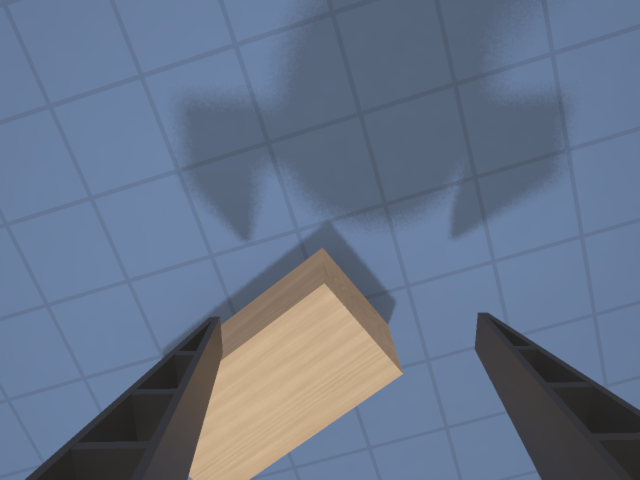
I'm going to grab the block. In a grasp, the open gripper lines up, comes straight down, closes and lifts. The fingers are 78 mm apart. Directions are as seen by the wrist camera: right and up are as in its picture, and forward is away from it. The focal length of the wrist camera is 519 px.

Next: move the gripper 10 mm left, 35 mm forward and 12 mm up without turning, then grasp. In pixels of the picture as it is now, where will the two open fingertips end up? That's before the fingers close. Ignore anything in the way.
[211, 284] and [420, 281]

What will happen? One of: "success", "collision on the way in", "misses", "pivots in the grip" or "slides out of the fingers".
slides out of the fingers

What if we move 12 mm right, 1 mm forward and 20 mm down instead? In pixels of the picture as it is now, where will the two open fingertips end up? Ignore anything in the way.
[260, 399] and [513, 395]

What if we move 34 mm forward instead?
[239, 318] and [448, 314]

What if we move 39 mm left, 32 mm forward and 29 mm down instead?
[131, 398] and [342, 394]

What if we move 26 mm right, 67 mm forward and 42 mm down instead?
[309, 402] and [488, 399]
